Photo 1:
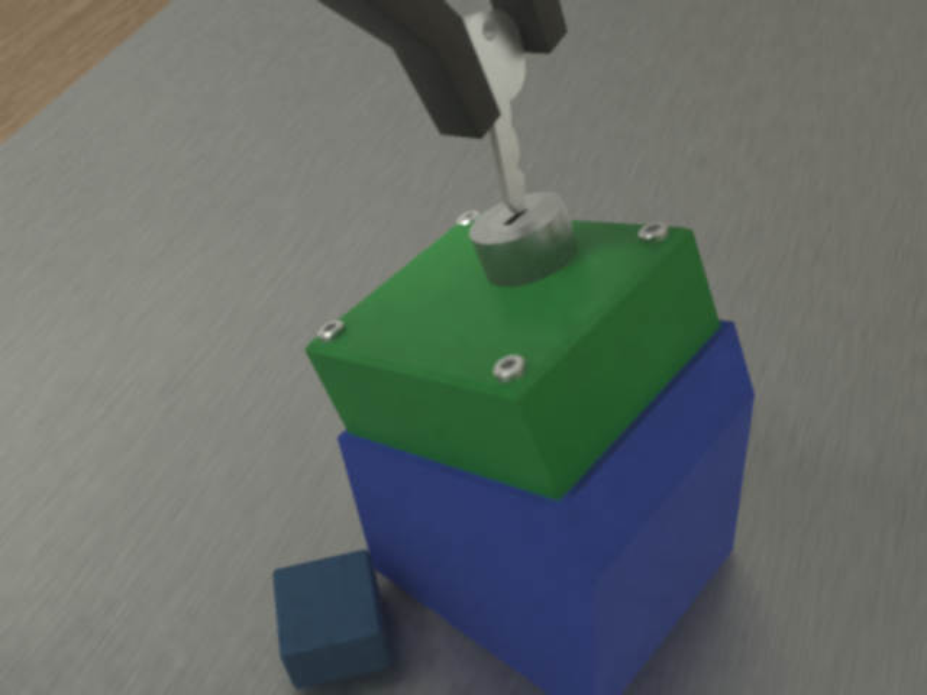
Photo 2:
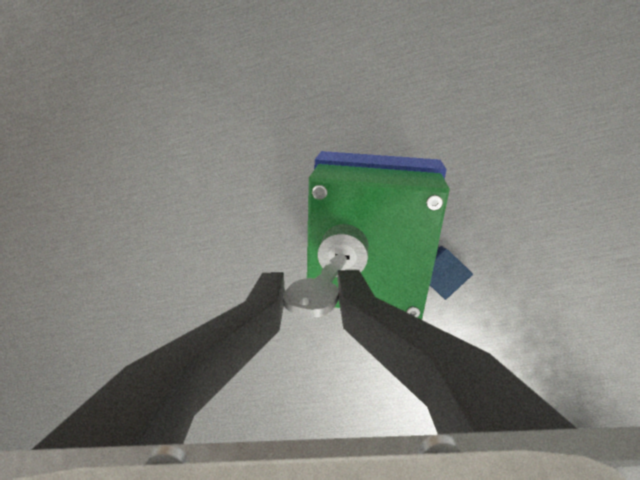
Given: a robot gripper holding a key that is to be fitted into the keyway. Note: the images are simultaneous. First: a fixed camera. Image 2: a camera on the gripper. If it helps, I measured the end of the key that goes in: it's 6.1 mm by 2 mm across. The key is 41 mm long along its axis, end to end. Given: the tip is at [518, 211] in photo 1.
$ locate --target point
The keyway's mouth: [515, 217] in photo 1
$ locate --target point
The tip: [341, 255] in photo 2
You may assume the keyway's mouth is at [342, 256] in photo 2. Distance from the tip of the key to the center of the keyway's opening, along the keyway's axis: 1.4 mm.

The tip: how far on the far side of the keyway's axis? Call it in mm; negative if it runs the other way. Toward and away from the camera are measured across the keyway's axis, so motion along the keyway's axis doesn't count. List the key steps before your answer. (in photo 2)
Photo 2: tip at [341, 255], keyway at [342, 256]
Photo 1: tip at [518, 211], keyway at [515, 217]
Let g be the gap along the axis, d the offset away from photo 2's camera, and s the offset to the right in photo 2
s ≈ -0.3 mm
In photo 2 it looks -0.5 mm out along the axis: 0.49 g + 0.87 d = -0.5
In photo 1 it looks 0.9 mm out along the axis: 0.92 g + 0.33 d - 0.21 s = 0.9
Solving: g = 1.4 mm, d = -1.4 mm
Answer: -1.4
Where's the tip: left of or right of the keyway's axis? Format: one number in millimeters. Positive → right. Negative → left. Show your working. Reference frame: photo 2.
Tip at [341, 255], keyway at [342, 256]
Gap along the axis ≈ 1.4 mm
Pushed straight in, it lands at [342, 254]
Its miss has a component of 0.7 px left
Scale that way ≈ 2.33 px/mm
Offset = 0.7 / 2.33 = 0.3 mm
Answer: -0.3
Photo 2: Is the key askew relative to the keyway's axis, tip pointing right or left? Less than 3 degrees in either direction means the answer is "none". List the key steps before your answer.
Tip at [341, 255]
30 mm back along its center line: [313, 293]
If it were straight, that would be at [332, 296]
The difference has a component of 18.8 px left
At about 2.85 px/mm, that's 18.8 / 2.85 = 6.6 mm
Its rear end leans asin(6.6 / 30) = 13° that way, so its tip points right
Answer: right
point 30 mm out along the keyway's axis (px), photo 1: [466, 88]
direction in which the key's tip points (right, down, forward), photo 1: [0.20, 0.91, 0.35]
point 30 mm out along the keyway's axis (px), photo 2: [332, 297]
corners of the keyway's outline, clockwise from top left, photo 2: [335, 253], [350, 255], [349, 260], [334, 258]
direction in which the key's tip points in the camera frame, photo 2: [0.38, -0.40, 0.83]
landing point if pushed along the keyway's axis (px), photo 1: [520, 217]
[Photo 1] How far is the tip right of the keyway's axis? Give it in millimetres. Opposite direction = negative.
+1.0
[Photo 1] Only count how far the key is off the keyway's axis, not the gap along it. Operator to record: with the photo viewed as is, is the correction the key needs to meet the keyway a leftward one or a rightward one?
Leftward
